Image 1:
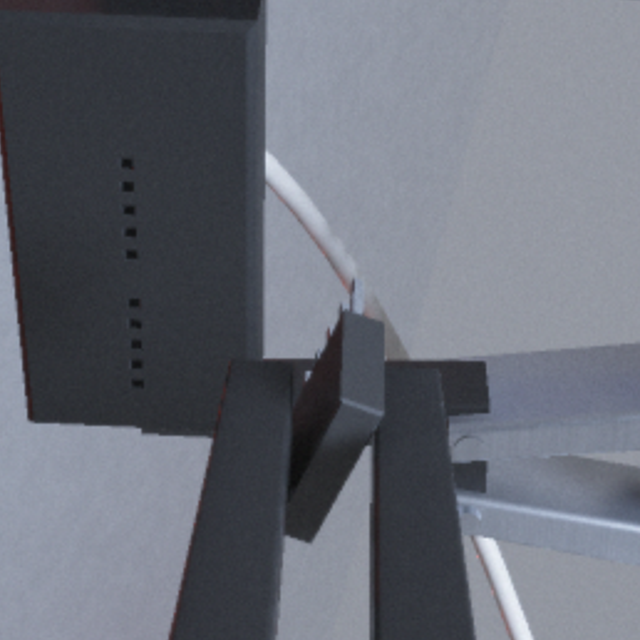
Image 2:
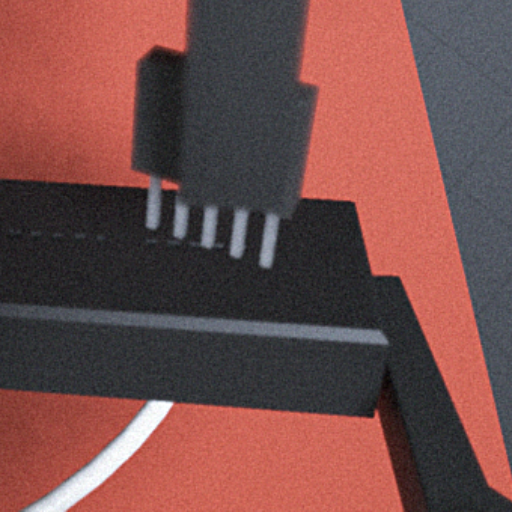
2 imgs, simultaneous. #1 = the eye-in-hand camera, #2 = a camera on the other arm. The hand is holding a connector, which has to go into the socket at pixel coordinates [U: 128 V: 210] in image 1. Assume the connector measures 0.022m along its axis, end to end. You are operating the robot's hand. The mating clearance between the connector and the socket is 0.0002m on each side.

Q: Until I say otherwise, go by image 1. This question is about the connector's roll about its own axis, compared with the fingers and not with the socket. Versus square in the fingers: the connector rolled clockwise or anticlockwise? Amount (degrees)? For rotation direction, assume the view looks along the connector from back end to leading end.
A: clockwise, 20.5 deg
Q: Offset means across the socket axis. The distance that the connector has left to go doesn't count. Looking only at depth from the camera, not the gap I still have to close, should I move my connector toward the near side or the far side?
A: Toward the far side.
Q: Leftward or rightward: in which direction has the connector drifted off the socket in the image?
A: Rightward
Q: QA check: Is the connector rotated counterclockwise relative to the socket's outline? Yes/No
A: No
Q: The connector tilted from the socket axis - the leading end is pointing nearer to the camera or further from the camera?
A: further
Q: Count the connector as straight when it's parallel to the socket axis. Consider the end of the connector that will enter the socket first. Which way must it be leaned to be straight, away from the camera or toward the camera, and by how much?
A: Toward the camera, 2.0°
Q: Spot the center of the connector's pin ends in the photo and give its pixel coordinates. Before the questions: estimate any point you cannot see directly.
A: [332, 329]
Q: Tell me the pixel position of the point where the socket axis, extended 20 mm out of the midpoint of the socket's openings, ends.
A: [99, 311]
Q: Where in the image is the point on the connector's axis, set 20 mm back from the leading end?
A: [326, 457]
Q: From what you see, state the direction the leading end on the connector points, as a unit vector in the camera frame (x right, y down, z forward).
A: [0.05, -0.45, 0.89]
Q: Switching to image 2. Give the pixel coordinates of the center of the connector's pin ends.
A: [207, 244]
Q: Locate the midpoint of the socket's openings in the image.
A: [195, 246]
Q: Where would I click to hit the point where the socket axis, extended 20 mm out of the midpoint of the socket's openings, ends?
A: [201, 138]
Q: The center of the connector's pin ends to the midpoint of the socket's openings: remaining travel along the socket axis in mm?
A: 22.6 mm
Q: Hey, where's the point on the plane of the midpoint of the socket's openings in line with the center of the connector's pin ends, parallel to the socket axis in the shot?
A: [198, 384]
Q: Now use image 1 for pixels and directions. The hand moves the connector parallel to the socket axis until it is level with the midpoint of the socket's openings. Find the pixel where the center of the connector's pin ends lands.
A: [337, 212]
